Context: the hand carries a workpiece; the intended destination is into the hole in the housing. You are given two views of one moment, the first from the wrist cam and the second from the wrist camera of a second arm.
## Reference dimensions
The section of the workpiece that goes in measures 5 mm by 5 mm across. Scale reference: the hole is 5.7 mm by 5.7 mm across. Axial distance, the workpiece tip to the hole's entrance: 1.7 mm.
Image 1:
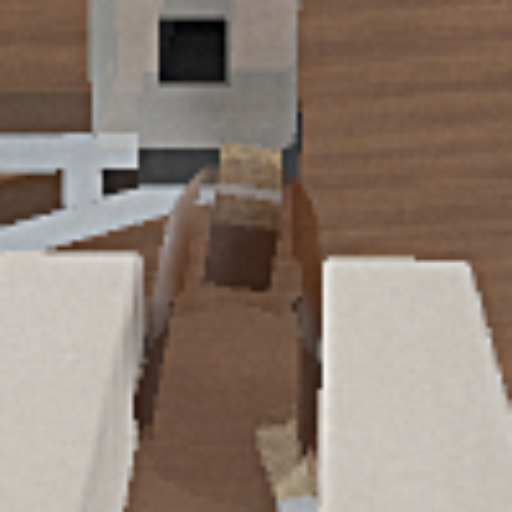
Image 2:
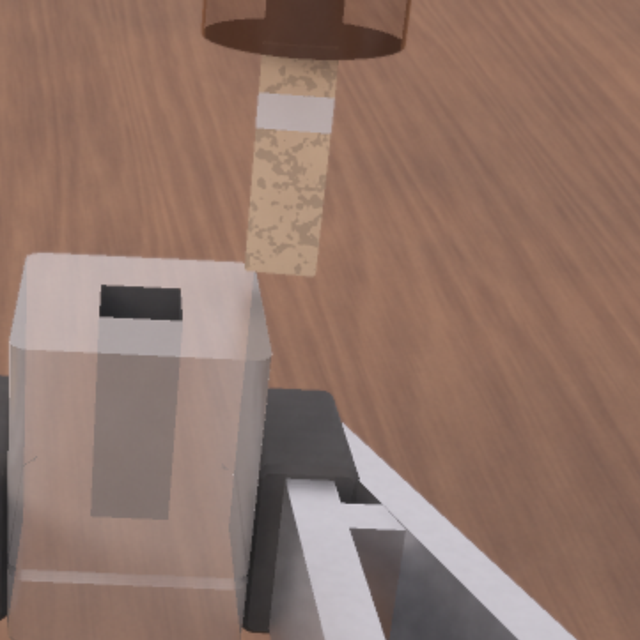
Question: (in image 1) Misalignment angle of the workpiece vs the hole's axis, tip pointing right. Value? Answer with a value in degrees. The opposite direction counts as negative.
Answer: 1
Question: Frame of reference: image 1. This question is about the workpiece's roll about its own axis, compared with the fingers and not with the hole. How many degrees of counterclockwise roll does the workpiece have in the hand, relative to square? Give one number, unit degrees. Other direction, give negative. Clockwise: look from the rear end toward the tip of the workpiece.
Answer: -8
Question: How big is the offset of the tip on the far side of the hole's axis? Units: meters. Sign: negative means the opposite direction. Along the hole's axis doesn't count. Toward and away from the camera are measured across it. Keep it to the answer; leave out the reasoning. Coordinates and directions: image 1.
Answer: 0.0095
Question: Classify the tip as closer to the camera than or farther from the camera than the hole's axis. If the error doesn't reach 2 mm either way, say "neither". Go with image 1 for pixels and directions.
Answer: Farther
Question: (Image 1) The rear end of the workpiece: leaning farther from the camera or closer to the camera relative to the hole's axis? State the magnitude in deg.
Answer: Closer, 1 degree
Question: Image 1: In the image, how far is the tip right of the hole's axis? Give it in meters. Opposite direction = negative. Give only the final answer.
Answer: 0.0057
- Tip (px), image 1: (248, 173)
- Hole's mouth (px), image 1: (193, 51)
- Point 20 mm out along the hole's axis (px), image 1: (179, 127)
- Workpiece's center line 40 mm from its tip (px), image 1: (229, 380)
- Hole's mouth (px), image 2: (140, 302)
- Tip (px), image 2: (281, 261)
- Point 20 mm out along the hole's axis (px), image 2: (157, 9)
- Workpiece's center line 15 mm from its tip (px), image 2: (301, 52)
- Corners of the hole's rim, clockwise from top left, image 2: (101, 284), (180, 288), (182, 321), (98, 317)
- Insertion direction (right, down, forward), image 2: [-0.05, 0.88, 0.47]
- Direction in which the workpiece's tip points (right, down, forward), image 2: [-0.04, 0.88, 0.48]
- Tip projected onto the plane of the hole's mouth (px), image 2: (279, 283)
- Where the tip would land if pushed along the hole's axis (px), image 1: (248, 166)
